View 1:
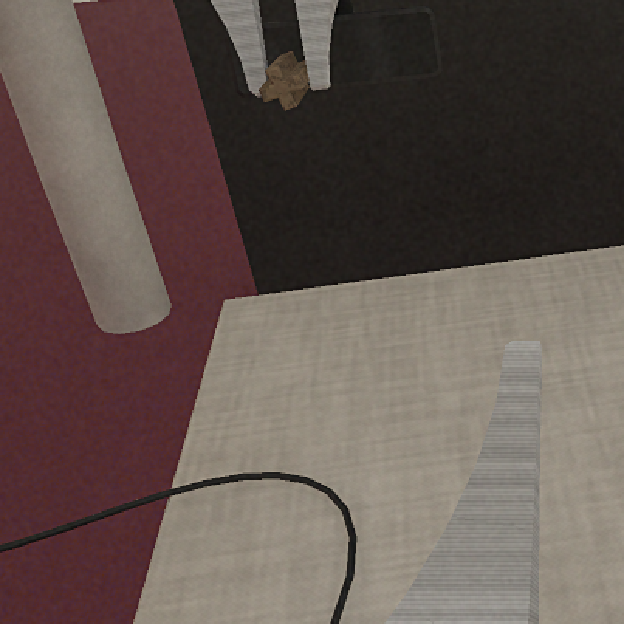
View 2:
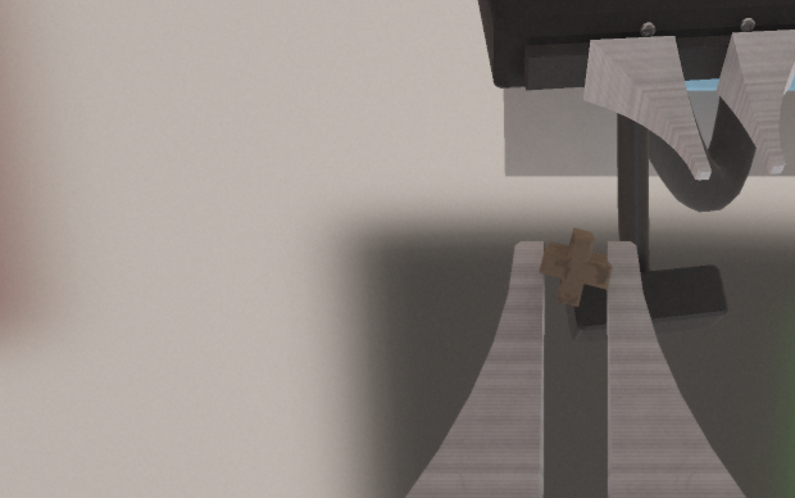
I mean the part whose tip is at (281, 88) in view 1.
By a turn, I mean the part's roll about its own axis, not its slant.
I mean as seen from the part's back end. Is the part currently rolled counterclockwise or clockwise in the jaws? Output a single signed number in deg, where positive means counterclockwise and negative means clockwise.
-14
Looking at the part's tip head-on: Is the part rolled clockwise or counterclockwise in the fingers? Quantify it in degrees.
14° counterclockwise
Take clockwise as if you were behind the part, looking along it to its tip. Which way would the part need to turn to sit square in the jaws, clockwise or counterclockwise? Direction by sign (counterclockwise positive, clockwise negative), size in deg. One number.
14
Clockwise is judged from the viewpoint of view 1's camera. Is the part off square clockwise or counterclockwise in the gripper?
counterclockwise
